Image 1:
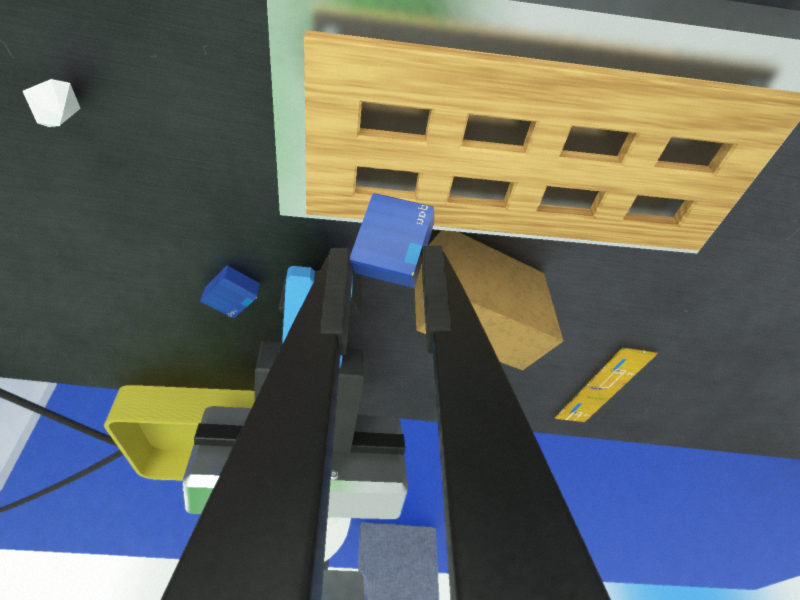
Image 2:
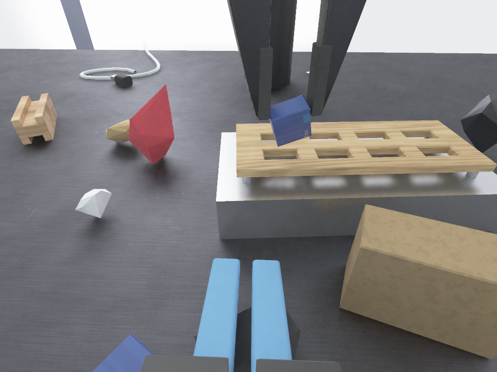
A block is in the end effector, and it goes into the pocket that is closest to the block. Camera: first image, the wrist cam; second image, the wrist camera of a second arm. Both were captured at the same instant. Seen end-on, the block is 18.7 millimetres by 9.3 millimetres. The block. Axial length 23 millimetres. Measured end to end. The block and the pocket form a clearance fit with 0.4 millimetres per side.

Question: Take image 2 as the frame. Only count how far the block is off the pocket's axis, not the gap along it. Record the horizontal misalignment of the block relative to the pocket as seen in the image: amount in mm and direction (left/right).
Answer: 5.1 mm right
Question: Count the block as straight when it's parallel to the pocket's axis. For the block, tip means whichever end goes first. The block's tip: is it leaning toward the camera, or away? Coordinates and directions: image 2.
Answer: away
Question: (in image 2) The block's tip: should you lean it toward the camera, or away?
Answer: toward
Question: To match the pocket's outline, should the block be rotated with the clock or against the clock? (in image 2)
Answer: with
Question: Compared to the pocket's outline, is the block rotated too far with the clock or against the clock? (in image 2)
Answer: against
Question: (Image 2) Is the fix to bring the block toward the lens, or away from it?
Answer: Toward the lens, 1.8 mm.
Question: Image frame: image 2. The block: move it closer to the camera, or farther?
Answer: Closer
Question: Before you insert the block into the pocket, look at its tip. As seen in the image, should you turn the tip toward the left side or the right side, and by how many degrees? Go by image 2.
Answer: The left side, 9 degrees
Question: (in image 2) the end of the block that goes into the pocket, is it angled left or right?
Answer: right
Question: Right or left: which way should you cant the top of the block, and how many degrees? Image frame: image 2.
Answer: Right, 9 degrees
